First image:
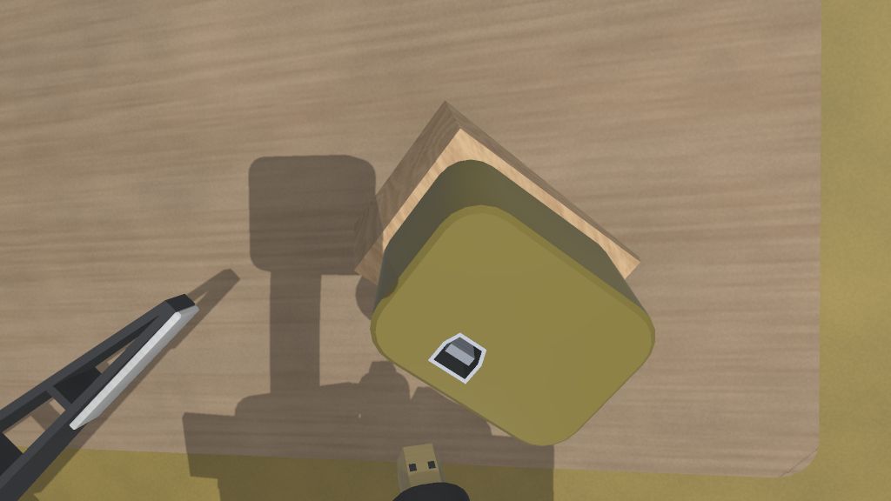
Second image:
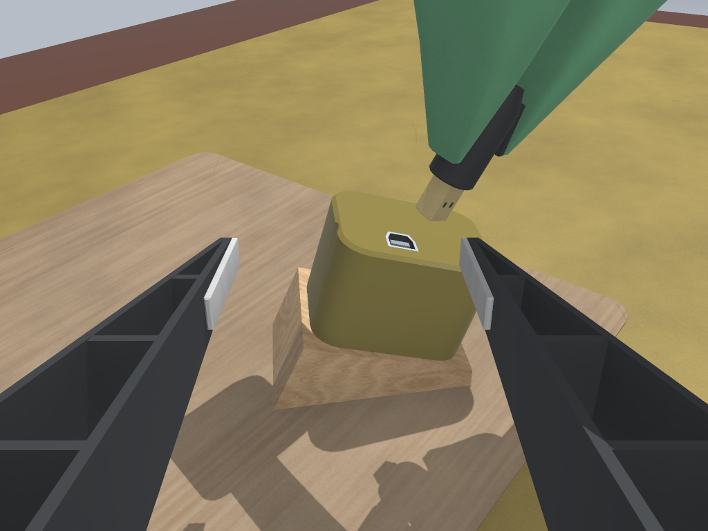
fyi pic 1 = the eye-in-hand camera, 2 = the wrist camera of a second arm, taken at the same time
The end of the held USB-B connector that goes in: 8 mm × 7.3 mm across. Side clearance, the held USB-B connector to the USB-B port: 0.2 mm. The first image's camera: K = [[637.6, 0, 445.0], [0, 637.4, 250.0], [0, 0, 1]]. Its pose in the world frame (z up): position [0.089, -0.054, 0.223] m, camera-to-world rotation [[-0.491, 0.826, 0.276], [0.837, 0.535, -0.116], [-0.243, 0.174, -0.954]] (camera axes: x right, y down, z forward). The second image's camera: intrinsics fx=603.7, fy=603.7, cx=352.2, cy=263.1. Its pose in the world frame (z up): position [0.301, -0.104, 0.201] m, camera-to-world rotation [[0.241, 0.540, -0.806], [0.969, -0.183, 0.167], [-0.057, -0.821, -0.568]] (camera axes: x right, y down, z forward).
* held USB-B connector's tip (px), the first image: (417, 458)
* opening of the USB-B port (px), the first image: (460, 356)
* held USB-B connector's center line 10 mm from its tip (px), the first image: (426, 498)
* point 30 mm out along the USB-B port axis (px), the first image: (466, 449)
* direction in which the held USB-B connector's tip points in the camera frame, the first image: [-0.20, -0.44, 0.88]
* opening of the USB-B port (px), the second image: (400, 241)
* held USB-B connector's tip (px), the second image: (428, 214)
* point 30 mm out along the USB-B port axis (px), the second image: (432, 156)
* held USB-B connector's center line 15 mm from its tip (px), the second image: (455, 169)
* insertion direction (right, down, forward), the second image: [-0.27, 0.81, 0.52]
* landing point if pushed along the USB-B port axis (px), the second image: (408, 266)
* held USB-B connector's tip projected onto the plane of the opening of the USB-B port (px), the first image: (419, 402)
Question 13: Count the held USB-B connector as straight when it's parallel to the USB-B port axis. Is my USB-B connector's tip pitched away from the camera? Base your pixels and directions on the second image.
No.
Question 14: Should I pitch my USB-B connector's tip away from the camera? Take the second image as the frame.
Yes.
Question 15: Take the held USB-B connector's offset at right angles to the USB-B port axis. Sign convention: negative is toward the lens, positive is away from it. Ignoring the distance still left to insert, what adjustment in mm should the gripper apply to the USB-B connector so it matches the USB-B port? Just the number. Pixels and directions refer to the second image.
13.7
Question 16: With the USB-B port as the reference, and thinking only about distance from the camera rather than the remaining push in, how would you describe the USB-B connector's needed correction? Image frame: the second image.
Further from the camera
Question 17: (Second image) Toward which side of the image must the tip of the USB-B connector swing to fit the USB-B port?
Right
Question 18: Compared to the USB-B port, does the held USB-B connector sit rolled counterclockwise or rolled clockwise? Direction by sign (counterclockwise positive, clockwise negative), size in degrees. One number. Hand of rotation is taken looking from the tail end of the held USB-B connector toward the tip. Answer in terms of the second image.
37
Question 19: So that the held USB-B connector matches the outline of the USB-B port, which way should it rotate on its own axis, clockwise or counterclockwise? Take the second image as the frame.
clockwise
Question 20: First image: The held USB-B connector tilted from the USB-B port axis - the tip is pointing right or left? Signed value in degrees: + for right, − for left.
-10
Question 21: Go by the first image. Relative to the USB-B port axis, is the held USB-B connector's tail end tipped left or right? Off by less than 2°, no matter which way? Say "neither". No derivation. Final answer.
right
